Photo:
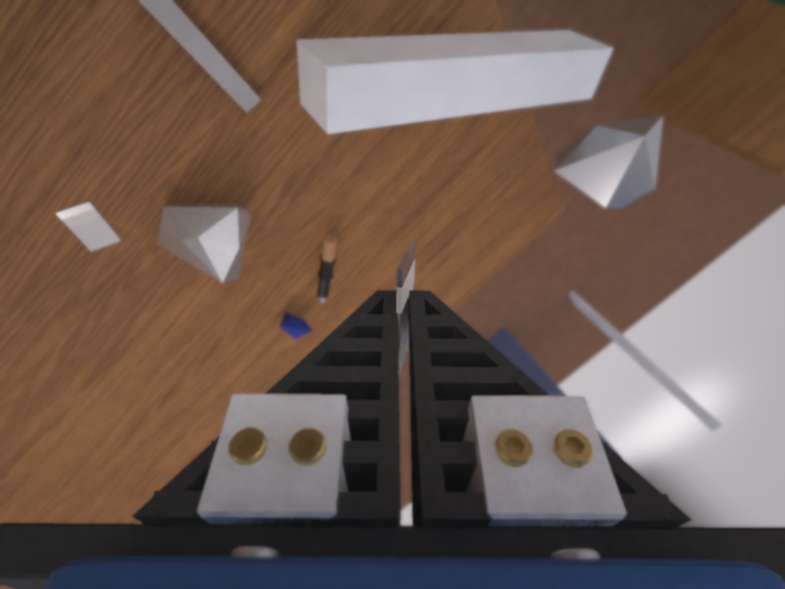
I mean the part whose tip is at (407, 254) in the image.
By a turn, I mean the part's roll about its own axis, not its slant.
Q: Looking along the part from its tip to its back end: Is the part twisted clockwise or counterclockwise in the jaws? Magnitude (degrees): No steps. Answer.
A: clockwise, 12°
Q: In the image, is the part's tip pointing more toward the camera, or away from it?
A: toward
